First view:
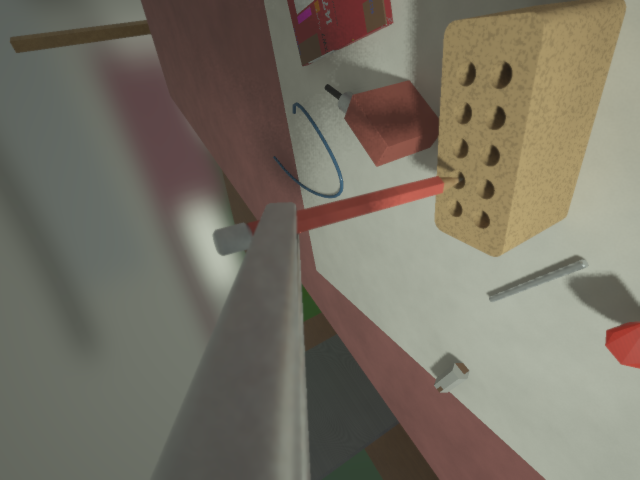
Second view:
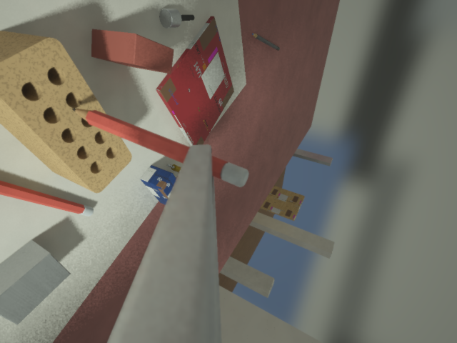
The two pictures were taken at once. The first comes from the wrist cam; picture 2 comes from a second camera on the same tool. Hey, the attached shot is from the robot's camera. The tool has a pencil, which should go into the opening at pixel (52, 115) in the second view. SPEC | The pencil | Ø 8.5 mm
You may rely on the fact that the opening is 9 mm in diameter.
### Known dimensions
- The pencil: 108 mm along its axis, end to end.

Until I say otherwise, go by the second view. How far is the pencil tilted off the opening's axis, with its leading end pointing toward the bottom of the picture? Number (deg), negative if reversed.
-3.3
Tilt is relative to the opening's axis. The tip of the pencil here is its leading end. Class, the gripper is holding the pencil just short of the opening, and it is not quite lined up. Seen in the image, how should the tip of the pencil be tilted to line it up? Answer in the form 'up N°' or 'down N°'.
down 3.3°
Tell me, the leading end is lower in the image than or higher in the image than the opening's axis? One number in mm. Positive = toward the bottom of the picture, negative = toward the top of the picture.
-6.9
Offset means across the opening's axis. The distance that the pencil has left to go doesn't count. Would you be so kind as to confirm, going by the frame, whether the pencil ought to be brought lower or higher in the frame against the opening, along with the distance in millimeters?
Lower, 6.9 mm
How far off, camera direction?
7.7 mm too far from the camera.
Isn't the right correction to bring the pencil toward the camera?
Yes
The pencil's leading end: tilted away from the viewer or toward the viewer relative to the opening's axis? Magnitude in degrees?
toward, 6.0 degrees
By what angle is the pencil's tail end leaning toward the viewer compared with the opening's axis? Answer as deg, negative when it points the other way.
-6.0
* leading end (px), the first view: (462, 178)
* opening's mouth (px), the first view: (485, 189)
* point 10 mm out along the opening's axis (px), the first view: (468, 196)
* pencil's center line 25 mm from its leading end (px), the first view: (419, 190)
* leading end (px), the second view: (72, 108)
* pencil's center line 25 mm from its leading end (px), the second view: (105, 122)
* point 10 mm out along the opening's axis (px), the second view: (63, 119)
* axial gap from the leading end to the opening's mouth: 2.0 mm
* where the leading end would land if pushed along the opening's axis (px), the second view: (70, 108)
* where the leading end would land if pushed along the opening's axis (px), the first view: (465, 177)
